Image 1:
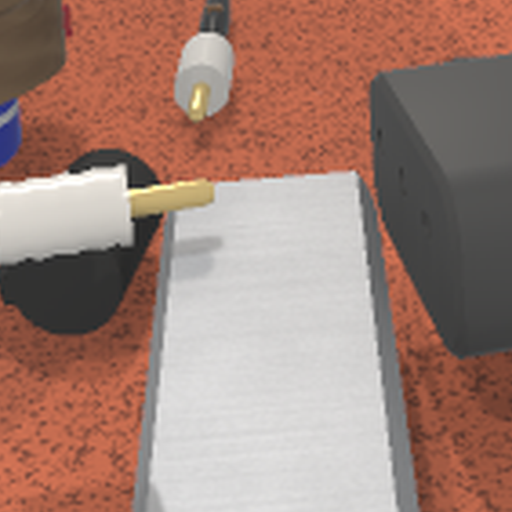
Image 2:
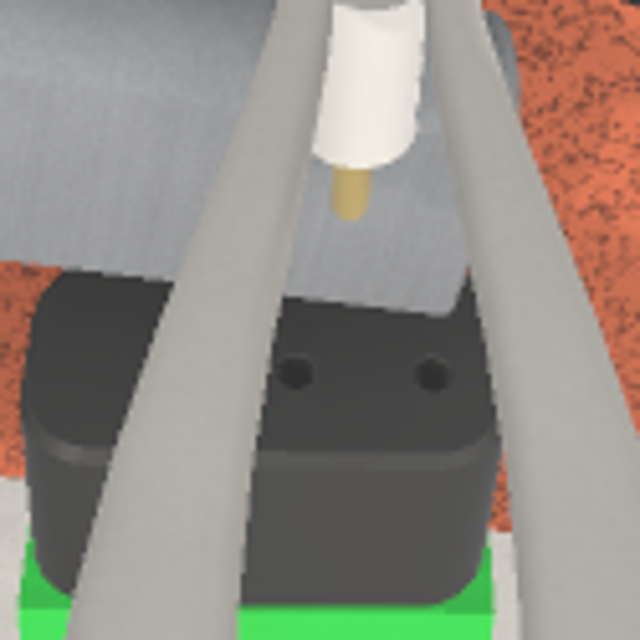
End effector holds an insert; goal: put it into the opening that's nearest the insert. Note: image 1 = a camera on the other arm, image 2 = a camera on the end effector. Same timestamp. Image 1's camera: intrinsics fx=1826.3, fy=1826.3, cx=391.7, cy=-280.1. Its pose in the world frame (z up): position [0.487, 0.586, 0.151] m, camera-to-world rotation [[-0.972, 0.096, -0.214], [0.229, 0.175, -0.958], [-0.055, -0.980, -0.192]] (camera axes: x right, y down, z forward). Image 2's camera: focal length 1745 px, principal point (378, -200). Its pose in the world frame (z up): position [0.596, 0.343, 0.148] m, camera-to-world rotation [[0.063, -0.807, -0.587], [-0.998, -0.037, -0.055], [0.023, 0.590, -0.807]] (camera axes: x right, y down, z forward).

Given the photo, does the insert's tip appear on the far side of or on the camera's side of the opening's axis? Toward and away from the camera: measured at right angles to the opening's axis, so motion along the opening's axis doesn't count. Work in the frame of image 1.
Far side
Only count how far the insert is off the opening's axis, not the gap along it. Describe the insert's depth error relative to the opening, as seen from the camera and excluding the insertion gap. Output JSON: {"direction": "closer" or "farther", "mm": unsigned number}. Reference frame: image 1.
{"direction": "farther", "mm": 3.4}
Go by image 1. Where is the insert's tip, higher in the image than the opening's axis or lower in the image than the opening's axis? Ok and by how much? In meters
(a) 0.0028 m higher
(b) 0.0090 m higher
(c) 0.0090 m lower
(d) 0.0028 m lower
a
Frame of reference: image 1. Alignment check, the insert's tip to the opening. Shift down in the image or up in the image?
Down
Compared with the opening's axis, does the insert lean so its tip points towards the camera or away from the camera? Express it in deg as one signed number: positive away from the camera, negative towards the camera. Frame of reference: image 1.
0
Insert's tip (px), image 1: (213, 191)
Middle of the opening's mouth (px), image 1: (402, 182)
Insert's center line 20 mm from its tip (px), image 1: (76, 212)
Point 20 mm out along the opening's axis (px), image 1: (269, 203)
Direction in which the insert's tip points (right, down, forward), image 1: [0.97, -0.10, 0.21]
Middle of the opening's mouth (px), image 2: (296, 371)
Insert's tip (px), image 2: (349, 210)
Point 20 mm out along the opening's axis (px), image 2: (303, 250)
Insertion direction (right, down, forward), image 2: [-0.06, 0.81, 0.59]
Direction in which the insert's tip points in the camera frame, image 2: [-0.06, 0.81, 0.59]
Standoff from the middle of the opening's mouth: 0.0275 m
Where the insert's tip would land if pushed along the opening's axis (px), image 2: (335, 380)
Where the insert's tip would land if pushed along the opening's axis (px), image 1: (395, 163)
